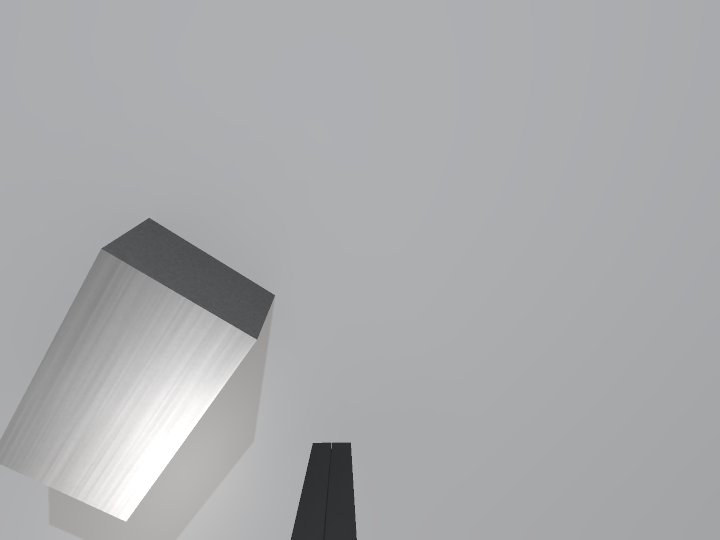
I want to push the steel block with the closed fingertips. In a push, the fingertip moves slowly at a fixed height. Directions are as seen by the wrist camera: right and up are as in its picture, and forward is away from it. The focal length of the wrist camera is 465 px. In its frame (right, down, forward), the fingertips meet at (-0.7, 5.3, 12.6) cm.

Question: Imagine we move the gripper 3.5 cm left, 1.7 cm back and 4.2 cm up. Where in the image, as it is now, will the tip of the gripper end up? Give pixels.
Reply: (180, 317)

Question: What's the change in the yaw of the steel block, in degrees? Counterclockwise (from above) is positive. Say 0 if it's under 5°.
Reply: 34
